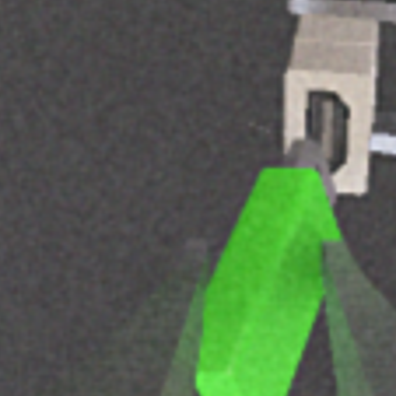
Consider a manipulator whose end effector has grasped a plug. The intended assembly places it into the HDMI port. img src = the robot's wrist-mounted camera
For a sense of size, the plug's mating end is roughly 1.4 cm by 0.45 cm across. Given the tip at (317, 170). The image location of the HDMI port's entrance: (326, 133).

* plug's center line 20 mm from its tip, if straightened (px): (305, 245)
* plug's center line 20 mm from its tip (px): (282, 255)
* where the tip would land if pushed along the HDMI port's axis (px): (319, 160)
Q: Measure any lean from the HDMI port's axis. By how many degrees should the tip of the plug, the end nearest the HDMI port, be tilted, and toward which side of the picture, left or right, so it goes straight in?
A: 9° to the left
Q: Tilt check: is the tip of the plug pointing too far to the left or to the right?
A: right
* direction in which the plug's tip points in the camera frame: [0.27, -0.62, 0.74]
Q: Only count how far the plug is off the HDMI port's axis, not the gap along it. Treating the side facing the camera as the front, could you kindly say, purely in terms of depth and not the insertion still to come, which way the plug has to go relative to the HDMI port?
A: Toward the front
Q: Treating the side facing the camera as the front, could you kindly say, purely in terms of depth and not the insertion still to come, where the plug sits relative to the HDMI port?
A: Behind it
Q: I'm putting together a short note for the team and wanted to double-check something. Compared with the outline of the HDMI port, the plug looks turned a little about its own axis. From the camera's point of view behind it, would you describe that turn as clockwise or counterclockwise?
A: Counterclockwise
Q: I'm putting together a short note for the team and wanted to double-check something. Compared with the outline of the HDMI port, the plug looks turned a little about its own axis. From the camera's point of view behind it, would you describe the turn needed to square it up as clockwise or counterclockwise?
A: Clockwise
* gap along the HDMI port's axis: 3.1 mm
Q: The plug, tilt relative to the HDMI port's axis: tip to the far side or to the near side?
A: near side
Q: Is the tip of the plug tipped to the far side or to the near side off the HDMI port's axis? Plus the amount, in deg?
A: 9 deg to the near side
